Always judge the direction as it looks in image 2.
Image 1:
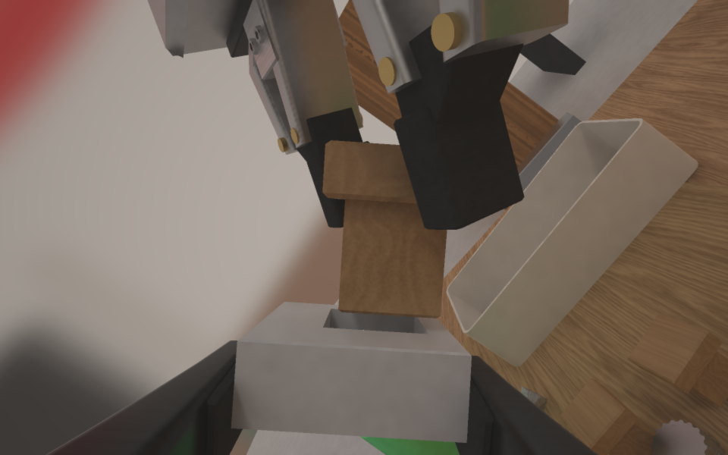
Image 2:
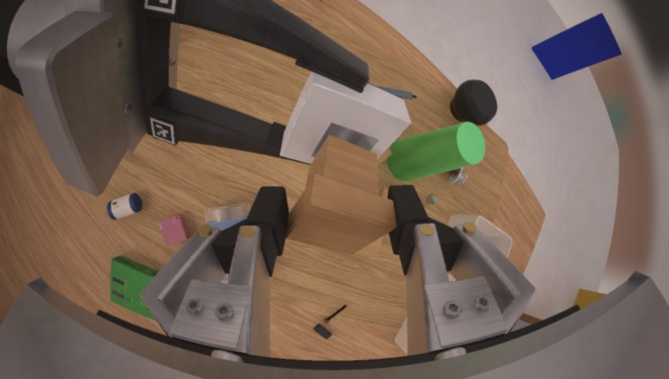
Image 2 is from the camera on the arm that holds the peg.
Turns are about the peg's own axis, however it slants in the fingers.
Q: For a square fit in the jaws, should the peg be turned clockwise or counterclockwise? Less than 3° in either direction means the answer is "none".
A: Counterclockwise
